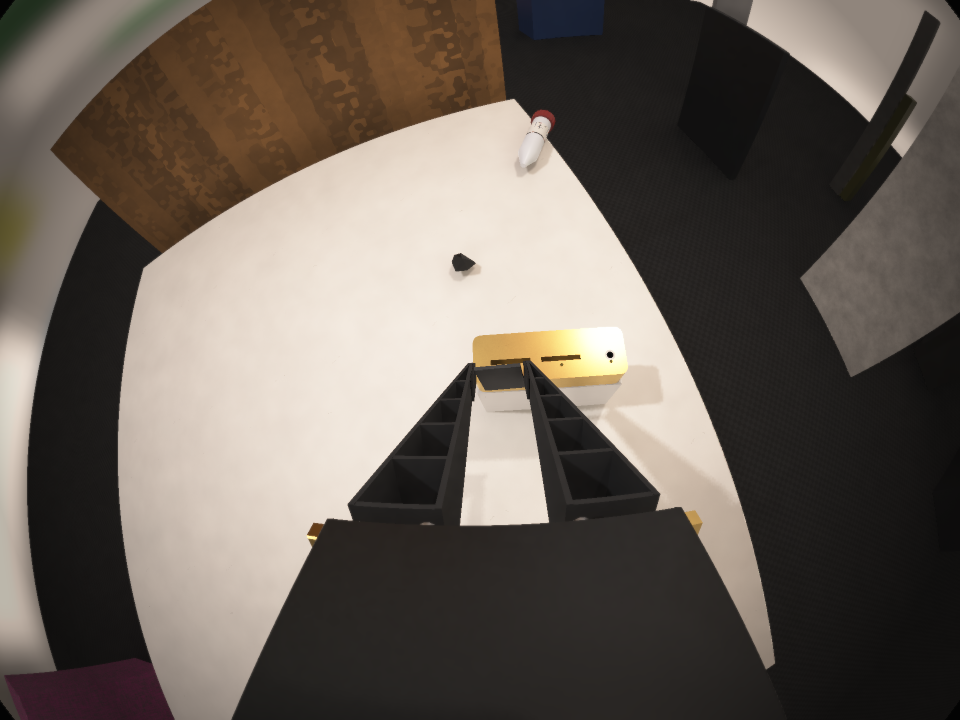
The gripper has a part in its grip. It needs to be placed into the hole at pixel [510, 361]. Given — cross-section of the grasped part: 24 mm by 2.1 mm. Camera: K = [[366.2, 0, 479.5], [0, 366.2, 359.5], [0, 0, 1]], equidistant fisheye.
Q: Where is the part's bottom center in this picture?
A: (505, 387)

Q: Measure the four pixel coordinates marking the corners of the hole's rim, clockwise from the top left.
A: (490, 360), (530, 357), (530, 362), (490, 365)

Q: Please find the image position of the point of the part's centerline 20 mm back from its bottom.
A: (500, 375)

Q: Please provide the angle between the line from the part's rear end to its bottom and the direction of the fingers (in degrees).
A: 44.1

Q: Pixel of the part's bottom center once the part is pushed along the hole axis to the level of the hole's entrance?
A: (506, 391)

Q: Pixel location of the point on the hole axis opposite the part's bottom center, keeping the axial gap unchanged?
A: (509, 356)

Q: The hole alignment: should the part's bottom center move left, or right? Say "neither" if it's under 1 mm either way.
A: Right

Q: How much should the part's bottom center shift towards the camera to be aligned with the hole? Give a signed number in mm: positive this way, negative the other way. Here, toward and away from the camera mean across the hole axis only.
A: -19

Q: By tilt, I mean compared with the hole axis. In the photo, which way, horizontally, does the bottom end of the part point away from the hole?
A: Right

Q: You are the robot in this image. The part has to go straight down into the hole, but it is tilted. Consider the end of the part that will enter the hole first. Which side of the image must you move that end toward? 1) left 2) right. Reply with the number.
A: 1

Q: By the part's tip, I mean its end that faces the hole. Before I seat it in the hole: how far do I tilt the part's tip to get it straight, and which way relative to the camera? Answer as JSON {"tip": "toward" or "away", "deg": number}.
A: {"tip": "away", "deg": 3.8}
